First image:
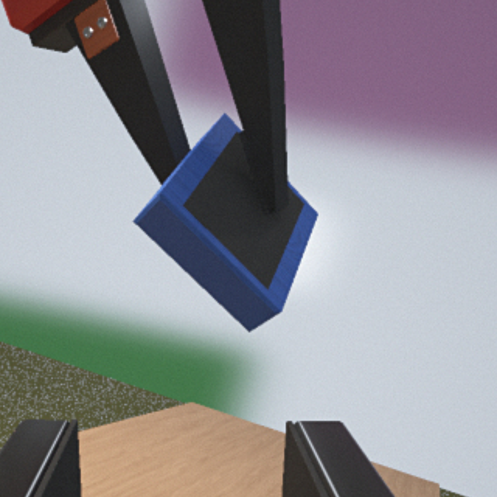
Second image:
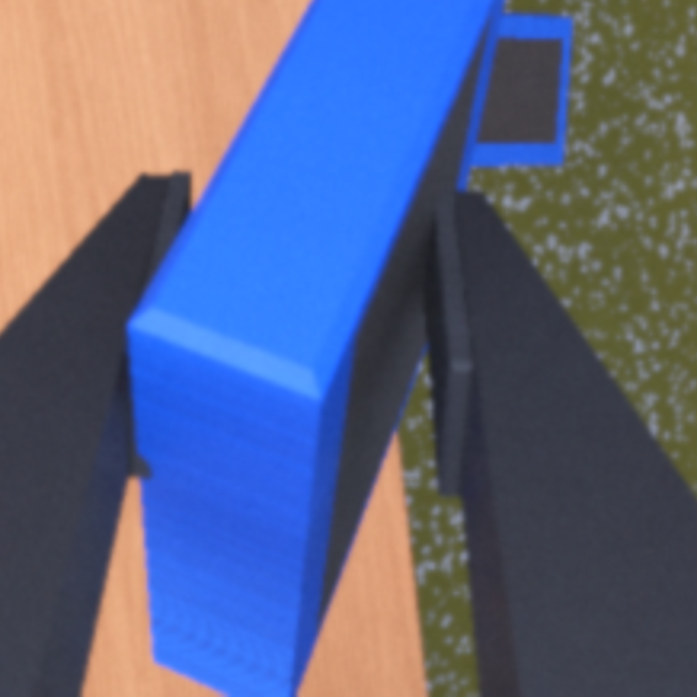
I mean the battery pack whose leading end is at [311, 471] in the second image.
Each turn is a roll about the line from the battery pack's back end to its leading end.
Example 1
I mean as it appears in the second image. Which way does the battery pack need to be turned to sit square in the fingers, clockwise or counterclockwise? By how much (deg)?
18.9° counterclockwise
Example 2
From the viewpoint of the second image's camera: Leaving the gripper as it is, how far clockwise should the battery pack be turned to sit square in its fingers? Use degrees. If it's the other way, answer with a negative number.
-18.9
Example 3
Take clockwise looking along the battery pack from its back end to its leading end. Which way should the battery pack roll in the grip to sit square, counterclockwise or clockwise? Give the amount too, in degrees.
18.9° counterclockwise
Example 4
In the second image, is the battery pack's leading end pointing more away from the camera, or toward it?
Away
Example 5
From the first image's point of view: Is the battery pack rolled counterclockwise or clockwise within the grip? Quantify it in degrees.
18.9° counterclockwise
